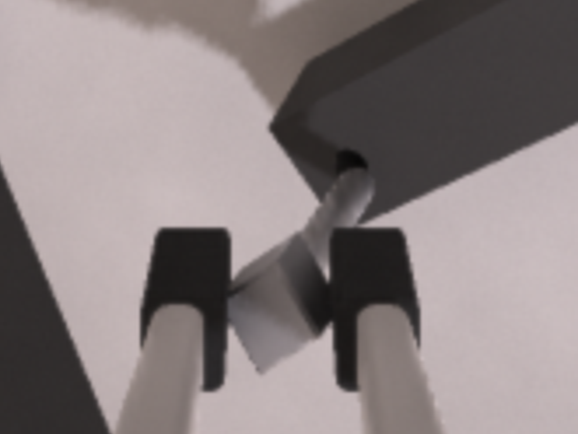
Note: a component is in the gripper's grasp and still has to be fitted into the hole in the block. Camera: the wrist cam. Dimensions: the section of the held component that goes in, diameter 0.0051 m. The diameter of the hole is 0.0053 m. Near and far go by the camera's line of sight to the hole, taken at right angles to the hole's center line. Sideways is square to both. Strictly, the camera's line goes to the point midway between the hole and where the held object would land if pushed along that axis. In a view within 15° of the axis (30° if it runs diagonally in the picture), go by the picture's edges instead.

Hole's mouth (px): (350, 166)
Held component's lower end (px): (360, 180)
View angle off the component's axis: 24.2 degrees
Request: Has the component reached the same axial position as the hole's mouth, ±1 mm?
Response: Yes
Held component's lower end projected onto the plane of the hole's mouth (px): (361, 177)
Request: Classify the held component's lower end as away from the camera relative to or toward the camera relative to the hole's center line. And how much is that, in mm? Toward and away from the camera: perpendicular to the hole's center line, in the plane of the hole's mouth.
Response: Away, 1 mm
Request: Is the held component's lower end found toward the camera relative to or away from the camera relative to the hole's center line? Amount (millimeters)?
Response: Away, 1 mm
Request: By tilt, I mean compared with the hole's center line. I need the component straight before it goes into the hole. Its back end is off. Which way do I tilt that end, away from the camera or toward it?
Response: Away from the camera.
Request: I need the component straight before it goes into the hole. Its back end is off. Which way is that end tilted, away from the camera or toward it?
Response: Toward the camera.
